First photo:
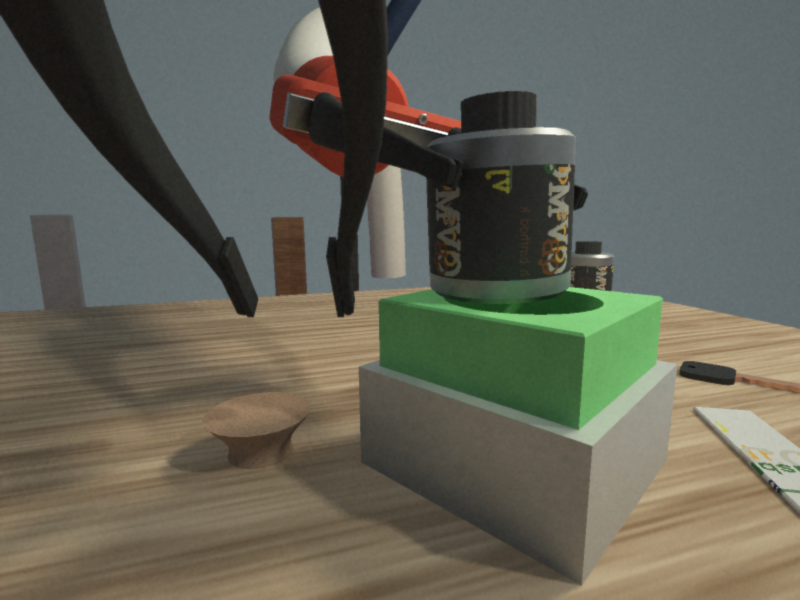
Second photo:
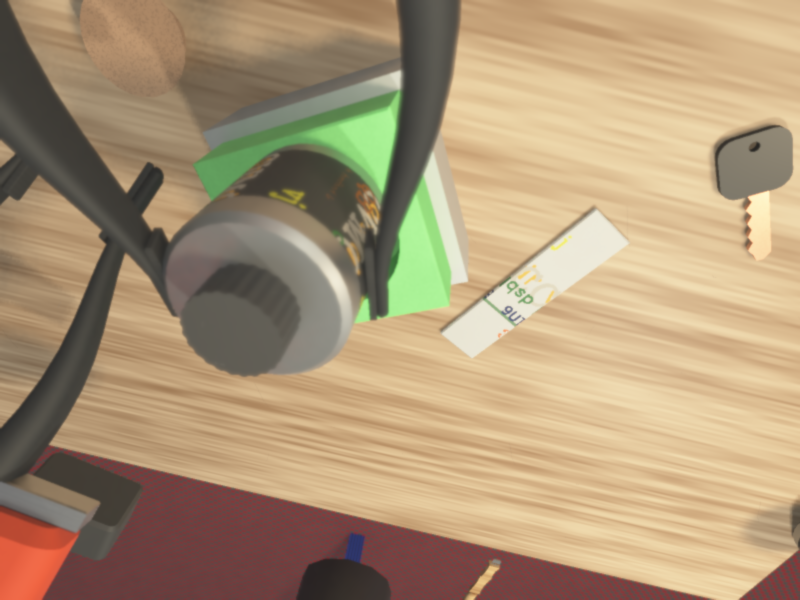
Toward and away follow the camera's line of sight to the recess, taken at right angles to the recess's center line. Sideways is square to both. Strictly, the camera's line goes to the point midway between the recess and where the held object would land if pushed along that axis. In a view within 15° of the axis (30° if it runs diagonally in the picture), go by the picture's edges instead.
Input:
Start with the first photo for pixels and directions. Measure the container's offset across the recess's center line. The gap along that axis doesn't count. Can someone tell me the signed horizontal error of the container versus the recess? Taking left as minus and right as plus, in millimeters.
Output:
-7.7 mm
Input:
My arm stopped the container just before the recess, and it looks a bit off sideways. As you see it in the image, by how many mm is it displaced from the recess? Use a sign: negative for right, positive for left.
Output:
+7.7 mm
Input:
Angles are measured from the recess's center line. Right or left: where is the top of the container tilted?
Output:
left
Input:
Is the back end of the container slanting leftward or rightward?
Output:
It slants leftward.
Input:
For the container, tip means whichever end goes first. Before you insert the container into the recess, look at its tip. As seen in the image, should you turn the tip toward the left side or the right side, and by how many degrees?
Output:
The left side, 2 degrees
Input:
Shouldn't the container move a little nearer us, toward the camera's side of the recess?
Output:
Yes
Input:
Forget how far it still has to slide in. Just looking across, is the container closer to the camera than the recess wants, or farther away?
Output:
farther away
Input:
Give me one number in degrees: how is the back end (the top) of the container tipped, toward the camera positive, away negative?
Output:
+3°
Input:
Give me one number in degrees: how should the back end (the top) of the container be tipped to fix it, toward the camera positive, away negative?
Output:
-3°
